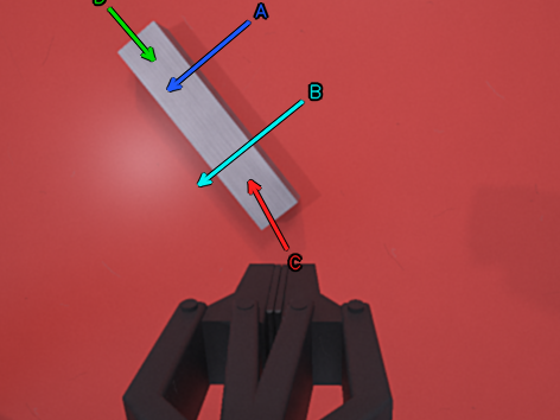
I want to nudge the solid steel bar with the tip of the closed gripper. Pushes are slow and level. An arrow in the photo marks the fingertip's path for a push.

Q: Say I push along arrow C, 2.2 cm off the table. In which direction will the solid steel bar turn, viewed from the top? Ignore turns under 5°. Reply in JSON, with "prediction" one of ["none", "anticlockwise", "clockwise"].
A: {"prediction": "none"}
